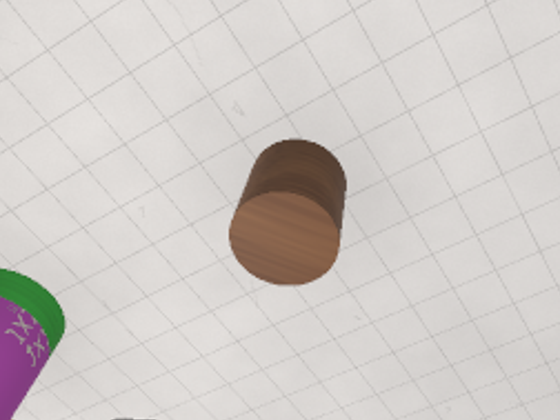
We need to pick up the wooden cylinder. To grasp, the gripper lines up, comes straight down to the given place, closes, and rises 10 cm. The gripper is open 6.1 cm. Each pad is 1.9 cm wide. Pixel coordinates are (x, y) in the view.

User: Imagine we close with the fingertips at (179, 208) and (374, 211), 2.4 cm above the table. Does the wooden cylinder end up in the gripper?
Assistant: Yes
